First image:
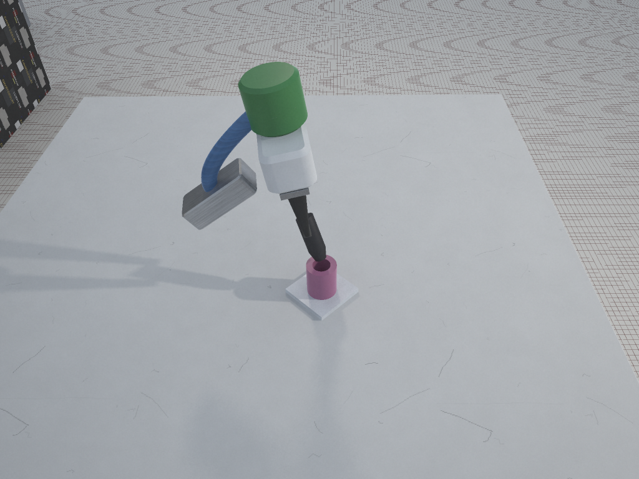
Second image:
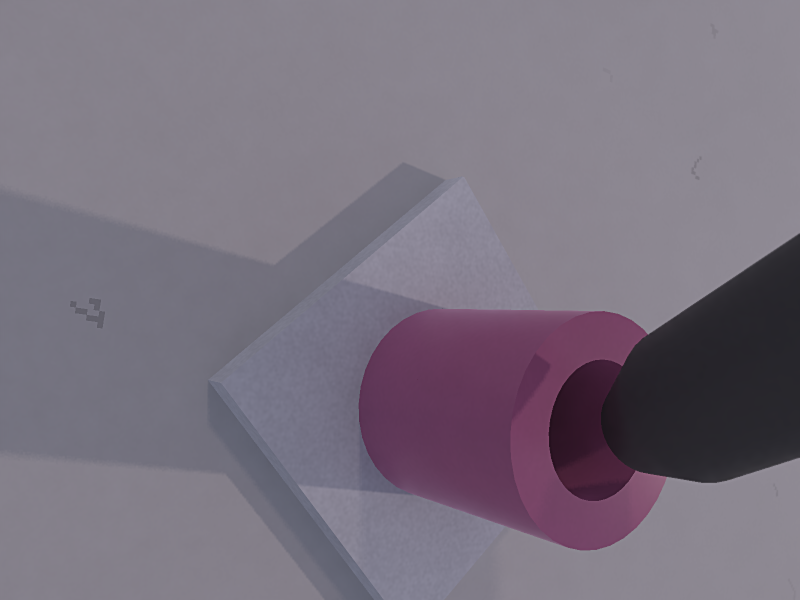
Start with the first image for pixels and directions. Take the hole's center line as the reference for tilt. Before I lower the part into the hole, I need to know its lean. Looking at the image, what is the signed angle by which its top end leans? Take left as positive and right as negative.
19°
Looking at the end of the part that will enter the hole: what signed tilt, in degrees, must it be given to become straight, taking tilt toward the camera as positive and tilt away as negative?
-22°
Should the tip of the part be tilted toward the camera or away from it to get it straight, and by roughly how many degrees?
Away from the camera, 22°
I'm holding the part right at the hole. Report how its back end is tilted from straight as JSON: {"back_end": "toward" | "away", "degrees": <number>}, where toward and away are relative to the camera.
{"back_end": "away", "degrees": 22}
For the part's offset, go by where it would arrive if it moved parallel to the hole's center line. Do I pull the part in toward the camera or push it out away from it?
Pull it in toward the camera, 1.3 mm.
